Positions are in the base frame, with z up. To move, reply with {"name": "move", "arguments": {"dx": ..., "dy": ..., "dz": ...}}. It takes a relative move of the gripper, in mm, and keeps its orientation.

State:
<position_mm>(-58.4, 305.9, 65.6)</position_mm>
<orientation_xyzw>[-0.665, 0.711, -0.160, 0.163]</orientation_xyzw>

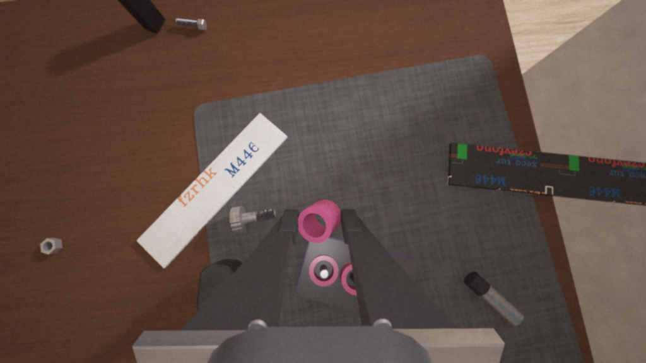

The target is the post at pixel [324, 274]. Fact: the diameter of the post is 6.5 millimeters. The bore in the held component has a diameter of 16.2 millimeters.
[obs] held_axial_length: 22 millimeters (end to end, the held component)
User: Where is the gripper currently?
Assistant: (-58.4, 305.9, 65.6)
